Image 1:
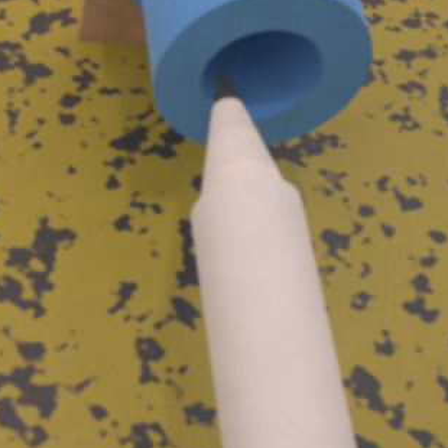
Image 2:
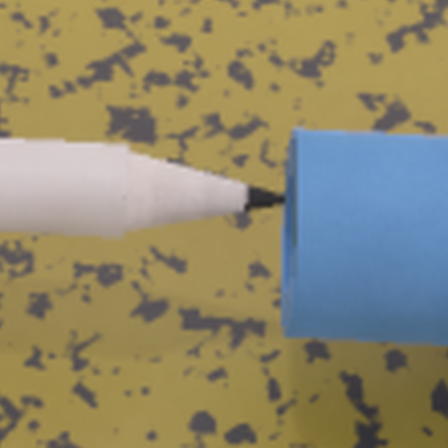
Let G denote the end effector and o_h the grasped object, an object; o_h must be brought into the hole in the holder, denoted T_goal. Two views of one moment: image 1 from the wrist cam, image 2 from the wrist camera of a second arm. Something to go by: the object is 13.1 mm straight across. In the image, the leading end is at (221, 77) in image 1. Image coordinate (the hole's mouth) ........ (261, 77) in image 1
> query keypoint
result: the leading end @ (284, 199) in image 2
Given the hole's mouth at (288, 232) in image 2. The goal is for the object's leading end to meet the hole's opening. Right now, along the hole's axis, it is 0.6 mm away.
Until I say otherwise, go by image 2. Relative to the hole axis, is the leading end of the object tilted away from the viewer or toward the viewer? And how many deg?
0°
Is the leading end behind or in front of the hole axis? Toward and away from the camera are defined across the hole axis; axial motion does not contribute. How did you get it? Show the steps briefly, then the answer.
Image 2: leading end at (284, 199), hole at (288, 232)
Image 1: leading end at (221, 77), hole at (261, 77)
Let g be the gap along the axis, d the offset away from image 2's camera, and s the offset downward in image 2
s ≈ -4.5 mm
In image 2 it looks 0.8 mm out along the axis: 1.0 g + 0.07 d = 0.8
In image 1 it looks -4.9 mm across the axis (right is positive): -0.86 d + 0.5 s = -4.9
Solving: g = 0.6 mm, d = 3.1 mm
Answer: Behind
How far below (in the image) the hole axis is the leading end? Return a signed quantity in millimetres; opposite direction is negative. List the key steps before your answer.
Leading end at (284, 199), hole at (288, 232)
Gap along the axis ≈ 0.6 mm
Pushed straight in, it lands at (288, 199)
Its miss has a component of 32.3 px toward the top of the picture
Scale that way ≈ 7.2 px/mm
Offset = 32.3 / 7.2 = 4.5 mm
Answer: -4.5
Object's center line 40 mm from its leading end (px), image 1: (268, 337)
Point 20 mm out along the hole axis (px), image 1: (285, 194)
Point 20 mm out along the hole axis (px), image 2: (145, 224)
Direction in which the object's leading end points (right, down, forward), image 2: [1.00, 0.05, -0.02]
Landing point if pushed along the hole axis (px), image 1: (221, 74)
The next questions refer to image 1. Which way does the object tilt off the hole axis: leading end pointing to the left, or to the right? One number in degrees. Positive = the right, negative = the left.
0
